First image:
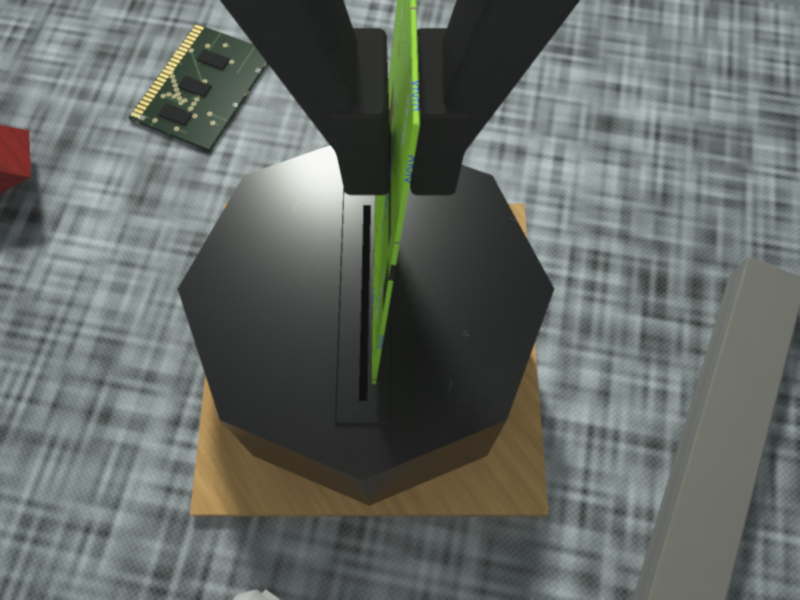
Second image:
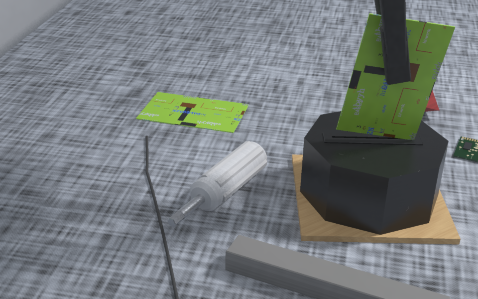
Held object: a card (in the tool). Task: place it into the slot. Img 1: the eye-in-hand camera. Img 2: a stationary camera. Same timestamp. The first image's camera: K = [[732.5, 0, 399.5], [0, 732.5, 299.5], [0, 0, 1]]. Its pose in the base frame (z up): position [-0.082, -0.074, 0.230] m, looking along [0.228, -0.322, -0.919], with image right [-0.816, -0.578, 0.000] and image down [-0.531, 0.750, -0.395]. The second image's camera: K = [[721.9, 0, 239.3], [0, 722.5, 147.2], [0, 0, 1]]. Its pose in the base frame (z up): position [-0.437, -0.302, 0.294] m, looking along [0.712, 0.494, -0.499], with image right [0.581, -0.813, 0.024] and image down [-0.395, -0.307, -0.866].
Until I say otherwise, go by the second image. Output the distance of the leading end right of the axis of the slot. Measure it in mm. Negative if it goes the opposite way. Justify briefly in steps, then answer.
Leading end at (375, 134), slot at (372, 137)
Gap along the axis ≈ 3.7 mm
Pushed straight in, it lands at (374, 139)
Its miss has a component of 2.5 px right
Scale that way ≈ 1.49 px/mm
Offset = 2.5 / 1.49 = 1.7 mm
Answer: 1.7

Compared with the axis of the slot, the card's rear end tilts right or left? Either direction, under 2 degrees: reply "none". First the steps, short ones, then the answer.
Leading end at (375, 134)
50 mm back along its center line: (395, 71)
If it were straight, that would be at (384, 66)
The difference has a component of 12.0 px right
At about 1.59 px/mm, that's 12.0 / 1.59 = 7.5 mm
Its rear end leans asin(7.5 / 50) = 9° that way, so its leading end points left
Answer: Right

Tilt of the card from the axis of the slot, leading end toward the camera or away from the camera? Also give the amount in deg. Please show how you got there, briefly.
If it were straight, the card would be seen about 62° from end-on
It's seen about 58° from end-on
Its rear end leans 62 - 58 = 4° toward the camera, so its leading end points away from the camera
Answer: Away, 4 degrees

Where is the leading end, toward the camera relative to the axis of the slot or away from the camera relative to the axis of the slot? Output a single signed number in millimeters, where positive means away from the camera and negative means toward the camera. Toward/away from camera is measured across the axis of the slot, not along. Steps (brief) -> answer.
The second image: leading end at (375, 134), slot at (372, 137)
The first image: leading end at (374, 287), slot at (365, 297)
Let g be the gap along the axis, d the offset away from the second image's camera, and s the offset to the right in the second image
s ≈ 1.6 mm
In the second image it looks 2.2 mm out along the axis: 0.88 g + 0.48 d = 2.2
In the first image it looks 2.7 mm across the axis (right is positive): -0.94 d + 0.33 s = 2.7
Solving: g = 3.8 mm, d = -2.3 mm
Answer: -2.3
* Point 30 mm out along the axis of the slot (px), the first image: (359, 243)
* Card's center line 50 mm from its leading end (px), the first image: (392, 154)
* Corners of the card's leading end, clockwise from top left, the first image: (374, 207), (377, 208), (375, 379), (371, 379)
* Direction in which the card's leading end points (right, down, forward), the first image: [-0.10, 0.51, 0.85]
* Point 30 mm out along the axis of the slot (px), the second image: (377, 98)
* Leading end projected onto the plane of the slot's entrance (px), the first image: (375, 293)
